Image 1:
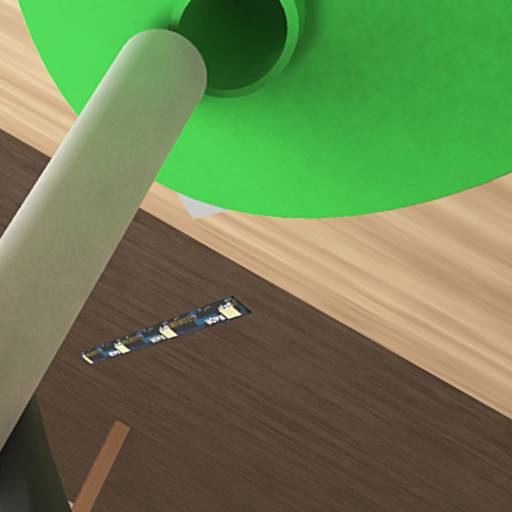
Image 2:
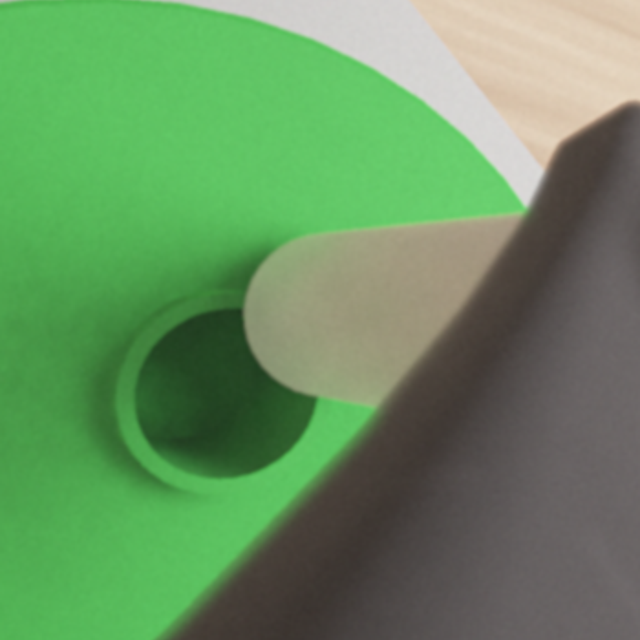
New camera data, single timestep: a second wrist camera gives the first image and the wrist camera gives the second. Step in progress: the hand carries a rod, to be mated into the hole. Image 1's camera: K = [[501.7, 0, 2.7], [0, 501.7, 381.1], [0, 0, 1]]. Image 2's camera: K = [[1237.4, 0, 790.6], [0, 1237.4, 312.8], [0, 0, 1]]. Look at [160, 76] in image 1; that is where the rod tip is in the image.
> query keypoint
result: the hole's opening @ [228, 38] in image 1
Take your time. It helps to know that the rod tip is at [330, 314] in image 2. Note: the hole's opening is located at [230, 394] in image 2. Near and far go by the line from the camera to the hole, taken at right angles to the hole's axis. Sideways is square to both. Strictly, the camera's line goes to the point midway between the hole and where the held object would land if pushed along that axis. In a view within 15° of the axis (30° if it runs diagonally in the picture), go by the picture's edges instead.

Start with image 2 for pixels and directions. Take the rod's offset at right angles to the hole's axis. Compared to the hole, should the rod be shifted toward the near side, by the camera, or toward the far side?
Toward the near side, 5.6 mm.
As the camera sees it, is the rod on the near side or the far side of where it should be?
the far side
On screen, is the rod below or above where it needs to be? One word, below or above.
above
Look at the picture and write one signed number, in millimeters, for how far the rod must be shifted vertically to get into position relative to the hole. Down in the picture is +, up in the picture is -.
+13.4 mm
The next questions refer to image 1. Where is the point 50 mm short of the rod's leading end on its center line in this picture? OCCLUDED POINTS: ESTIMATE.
[50, 257]
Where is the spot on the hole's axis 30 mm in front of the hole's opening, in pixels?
[169, 141]
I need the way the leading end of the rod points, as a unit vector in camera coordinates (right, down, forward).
[0.49, -0.84, 0.23]
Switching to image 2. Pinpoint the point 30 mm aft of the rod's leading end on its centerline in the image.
[430, 319]
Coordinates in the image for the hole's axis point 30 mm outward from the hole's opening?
[309, 440]
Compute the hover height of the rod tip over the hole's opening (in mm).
2.0 mm
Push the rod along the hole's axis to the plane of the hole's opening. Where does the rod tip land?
[324, 312]
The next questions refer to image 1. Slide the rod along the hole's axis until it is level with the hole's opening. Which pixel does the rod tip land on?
[164, 70]
